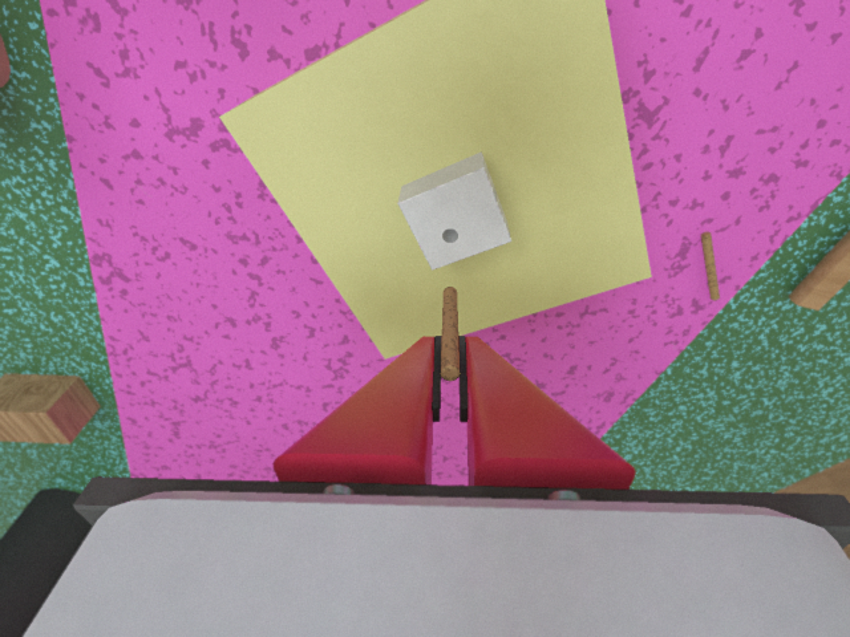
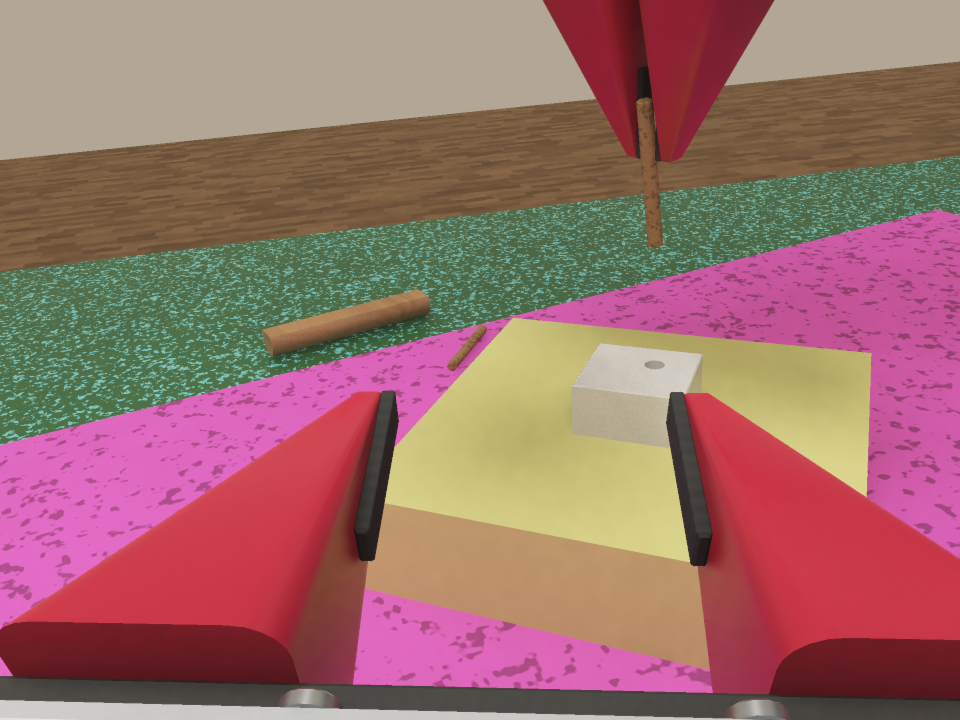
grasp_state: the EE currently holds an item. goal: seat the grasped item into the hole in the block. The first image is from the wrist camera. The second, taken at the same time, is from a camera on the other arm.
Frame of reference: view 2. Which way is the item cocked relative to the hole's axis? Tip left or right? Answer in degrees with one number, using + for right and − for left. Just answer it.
5
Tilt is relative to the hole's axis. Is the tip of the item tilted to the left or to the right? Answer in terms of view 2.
The tip is tilted to the right.
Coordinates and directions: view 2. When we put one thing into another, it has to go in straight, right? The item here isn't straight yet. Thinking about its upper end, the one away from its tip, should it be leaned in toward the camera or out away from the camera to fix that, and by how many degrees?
Out away from the camera, 7 degrees.
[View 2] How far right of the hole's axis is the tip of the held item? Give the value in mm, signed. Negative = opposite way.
-0.5
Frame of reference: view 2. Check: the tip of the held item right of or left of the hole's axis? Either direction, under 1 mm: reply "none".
none
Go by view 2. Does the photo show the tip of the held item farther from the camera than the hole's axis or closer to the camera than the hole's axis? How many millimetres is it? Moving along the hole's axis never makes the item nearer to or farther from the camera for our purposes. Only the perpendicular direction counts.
0.7 mm closer
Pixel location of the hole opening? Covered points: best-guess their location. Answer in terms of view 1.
[450, 235]
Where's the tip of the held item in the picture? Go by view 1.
[450, 292]
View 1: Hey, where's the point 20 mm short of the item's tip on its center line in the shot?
[450, 324]
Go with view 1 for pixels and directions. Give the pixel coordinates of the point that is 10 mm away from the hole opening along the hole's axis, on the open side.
[450, 248]
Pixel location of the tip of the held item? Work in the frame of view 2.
[655, 245]
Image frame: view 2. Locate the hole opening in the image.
[654, 364]
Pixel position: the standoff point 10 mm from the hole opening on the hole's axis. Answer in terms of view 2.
[655, 335]
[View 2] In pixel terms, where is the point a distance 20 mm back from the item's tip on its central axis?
[650, 180]
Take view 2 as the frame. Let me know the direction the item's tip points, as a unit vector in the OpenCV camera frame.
[0.17, 0.84, 0.51]
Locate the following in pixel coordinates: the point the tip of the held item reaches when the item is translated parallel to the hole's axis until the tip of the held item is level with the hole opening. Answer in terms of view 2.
[653, 365]
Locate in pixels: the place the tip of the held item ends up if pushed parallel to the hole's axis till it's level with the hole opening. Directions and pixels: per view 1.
[450, 234]
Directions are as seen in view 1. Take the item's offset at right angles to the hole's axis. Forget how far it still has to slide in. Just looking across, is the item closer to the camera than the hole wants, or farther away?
closer
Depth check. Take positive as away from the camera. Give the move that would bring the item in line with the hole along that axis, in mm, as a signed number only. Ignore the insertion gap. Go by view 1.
+0.8
